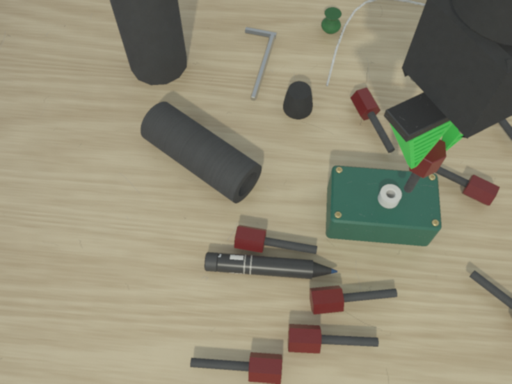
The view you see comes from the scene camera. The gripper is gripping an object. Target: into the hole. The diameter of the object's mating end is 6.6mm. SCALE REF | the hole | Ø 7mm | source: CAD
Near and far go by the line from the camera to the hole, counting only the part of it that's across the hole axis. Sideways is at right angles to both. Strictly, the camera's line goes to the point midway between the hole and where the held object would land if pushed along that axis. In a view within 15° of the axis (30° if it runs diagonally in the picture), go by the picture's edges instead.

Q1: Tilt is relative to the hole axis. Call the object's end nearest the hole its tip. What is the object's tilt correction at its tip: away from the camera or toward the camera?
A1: The tip needs 6° toward the camera.
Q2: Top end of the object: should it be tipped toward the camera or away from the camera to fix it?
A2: away
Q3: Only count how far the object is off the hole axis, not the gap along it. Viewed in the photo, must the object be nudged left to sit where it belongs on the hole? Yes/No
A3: Yes
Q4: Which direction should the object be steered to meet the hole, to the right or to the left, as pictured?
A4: It should be steered to the left.
